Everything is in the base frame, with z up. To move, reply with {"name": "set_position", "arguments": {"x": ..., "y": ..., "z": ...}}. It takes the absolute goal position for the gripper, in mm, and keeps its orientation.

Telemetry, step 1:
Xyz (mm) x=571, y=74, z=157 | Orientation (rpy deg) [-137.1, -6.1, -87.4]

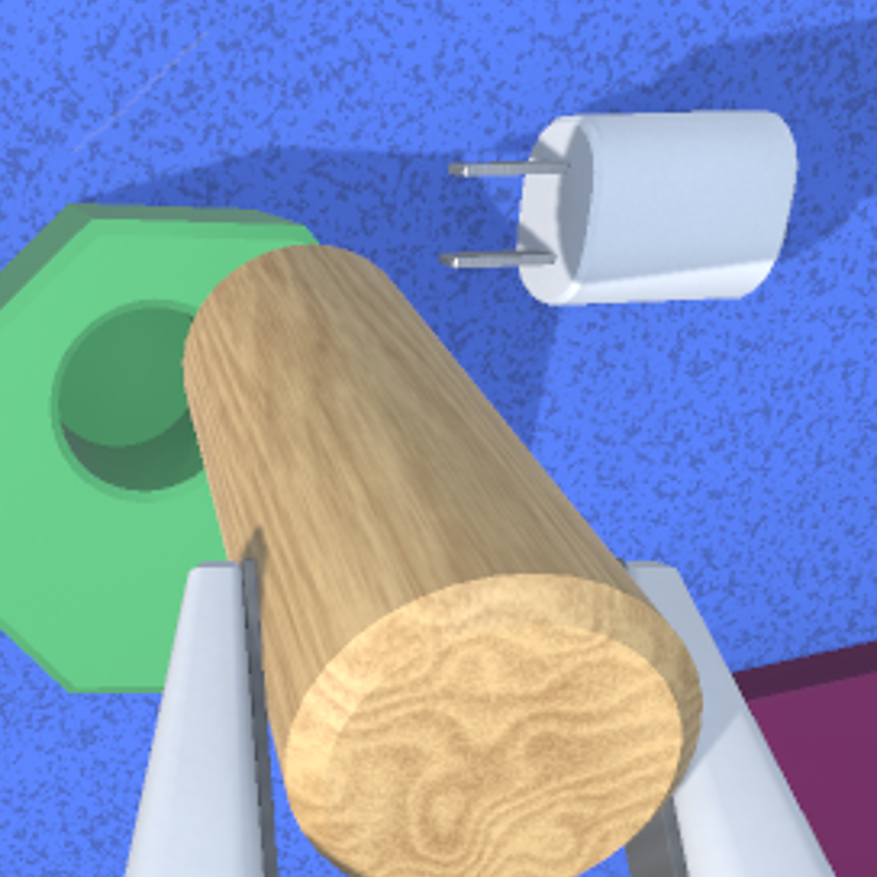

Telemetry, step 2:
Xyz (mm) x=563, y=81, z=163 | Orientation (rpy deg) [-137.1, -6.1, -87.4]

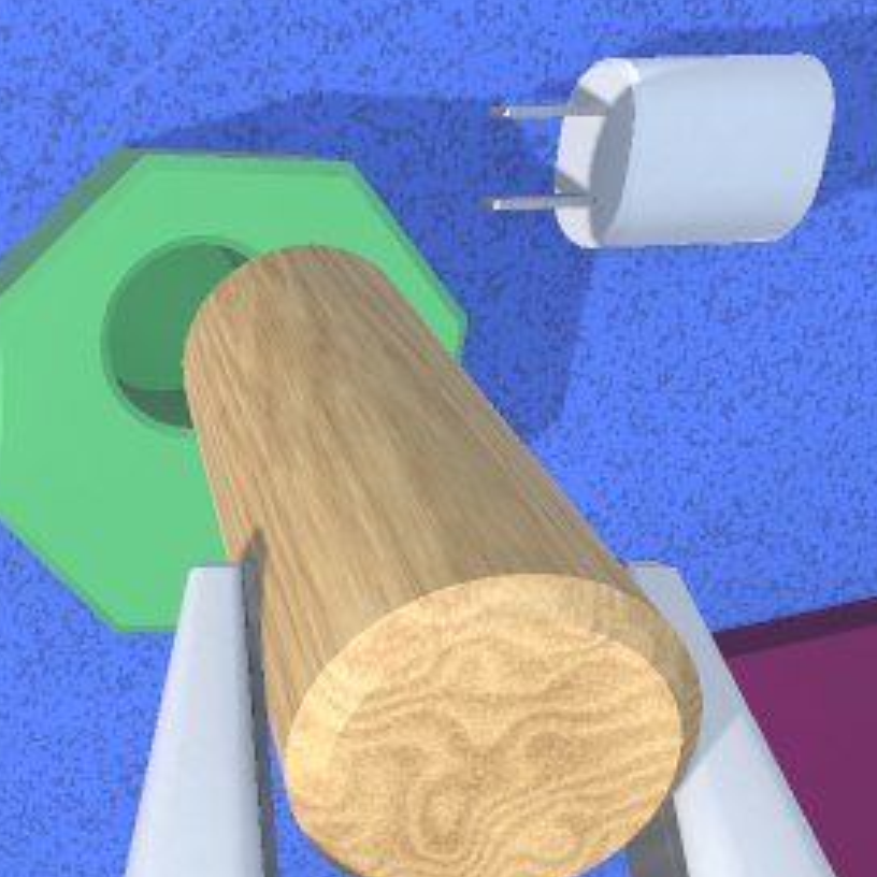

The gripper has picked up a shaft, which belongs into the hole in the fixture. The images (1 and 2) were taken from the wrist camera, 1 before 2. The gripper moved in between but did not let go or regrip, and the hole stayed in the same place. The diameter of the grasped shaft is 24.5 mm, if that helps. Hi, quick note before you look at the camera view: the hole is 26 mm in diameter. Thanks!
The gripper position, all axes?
x=563, y=81, z=163
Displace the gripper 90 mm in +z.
{"name": "set_position", "arguments": {"x": 563, "y": 81, "z": 253}}
